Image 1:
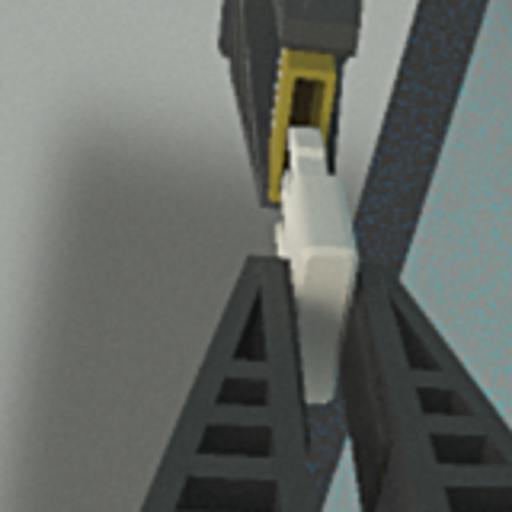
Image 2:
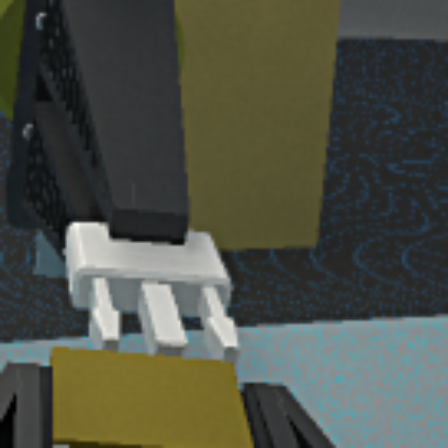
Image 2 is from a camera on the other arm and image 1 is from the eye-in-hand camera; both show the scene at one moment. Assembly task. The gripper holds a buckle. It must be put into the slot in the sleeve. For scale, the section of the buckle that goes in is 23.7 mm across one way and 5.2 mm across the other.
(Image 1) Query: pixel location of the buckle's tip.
(297, 182)
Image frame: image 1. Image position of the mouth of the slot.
(301, 138)
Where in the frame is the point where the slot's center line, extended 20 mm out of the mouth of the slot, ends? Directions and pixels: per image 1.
(302, 196)
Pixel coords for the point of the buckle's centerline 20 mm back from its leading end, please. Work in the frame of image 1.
(305, 241)
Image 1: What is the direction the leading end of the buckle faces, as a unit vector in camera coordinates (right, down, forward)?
[-0.08, -0.56, 0.82]
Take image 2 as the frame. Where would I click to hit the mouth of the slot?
(139, 378)
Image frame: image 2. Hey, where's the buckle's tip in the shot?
(170, 357)
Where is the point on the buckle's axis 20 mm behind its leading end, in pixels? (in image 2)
(154, 300)
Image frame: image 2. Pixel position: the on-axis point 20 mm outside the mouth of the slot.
(131, 312)
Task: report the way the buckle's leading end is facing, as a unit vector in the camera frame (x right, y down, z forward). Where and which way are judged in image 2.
[0.12, 0.55, -0.83]
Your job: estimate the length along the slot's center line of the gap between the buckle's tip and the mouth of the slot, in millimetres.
6.6
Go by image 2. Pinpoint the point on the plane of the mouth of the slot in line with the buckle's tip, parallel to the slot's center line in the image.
(174, 380)
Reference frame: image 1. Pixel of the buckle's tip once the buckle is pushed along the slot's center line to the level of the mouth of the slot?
(297, 163)
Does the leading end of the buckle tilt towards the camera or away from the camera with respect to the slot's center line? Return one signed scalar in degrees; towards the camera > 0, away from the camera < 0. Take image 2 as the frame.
+2
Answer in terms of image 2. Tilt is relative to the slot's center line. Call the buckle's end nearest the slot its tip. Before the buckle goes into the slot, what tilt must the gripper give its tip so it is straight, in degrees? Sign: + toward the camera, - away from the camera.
-2°
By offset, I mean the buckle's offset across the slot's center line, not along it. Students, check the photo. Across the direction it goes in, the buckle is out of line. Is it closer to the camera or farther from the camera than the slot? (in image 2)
Farther
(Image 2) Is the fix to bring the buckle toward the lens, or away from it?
Toward the lens, 1.3 mm.
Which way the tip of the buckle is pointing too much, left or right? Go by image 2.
It points too much to the right.
